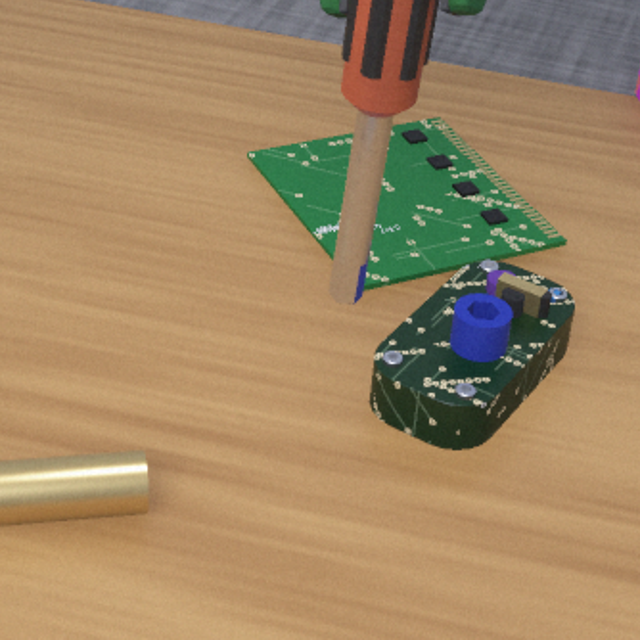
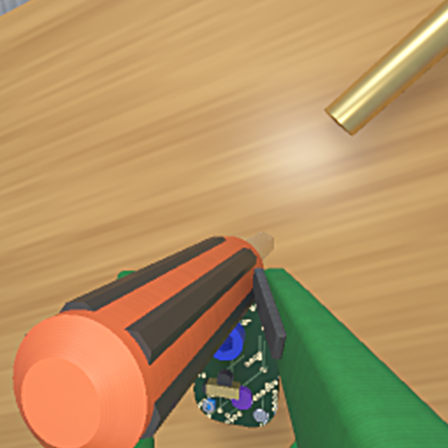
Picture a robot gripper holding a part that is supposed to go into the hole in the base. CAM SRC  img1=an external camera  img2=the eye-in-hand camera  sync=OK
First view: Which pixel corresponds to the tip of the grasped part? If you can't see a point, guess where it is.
(345, 295)
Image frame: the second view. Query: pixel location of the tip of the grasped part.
(263, 242)
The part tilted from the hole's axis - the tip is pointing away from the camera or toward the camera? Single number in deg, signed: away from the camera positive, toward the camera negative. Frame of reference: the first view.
4
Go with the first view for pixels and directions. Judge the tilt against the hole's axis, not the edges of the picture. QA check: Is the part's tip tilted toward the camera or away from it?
The tip is tilted 4° away from the camera.
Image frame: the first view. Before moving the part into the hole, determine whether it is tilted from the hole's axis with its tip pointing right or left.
Left
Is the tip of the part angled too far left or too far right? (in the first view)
Too far left
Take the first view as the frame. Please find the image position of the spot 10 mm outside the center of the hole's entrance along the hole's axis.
(489, 272)
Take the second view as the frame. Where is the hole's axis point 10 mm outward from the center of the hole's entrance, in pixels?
(218, 352)
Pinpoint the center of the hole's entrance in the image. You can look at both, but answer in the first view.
(483, 310)
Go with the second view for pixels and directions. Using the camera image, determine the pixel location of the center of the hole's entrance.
(223, 342)
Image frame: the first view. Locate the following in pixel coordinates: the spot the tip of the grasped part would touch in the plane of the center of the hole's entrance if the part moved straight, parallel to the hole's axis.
(337, 371)
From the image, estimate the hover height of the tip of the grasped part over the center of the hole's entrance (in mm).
19
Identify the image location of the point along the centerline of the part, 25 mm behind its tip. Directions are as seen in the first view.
(362, 193)
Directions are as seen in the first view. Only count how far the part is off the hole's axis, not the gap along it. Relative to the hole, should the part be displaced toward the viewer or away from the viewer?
Away from the viewer
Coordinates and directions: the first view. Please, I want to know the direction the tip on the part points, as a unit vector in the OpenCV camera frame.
[-0.12, 0.80, 0.59]
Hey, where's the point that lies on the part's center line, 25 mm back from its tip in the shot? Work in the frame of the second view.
(248, 254)
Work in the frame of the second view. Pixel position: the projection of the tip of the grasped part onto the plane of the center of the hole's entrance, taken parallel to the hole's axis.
(267, 233)
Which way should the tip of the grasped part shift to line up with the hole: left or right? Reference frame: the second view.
Left
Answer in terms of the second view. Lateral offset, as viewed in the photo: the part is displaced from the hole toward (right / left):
Right
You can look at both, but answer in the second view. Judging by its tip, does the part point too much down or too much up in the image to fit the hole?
down
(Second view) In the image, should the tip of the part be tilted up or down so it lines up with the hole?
up
